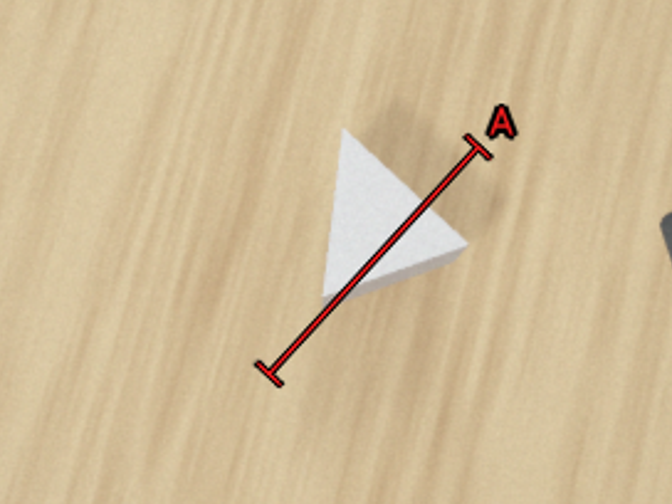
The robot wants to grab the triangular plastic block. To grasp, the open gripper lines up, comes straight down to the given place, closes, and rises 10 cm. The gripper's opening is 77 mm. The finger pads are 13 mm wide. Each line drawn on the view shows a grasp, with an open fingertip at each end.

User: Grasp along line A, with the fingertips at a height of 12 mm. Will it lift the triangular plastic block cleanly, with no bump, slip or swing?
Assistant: Yes.
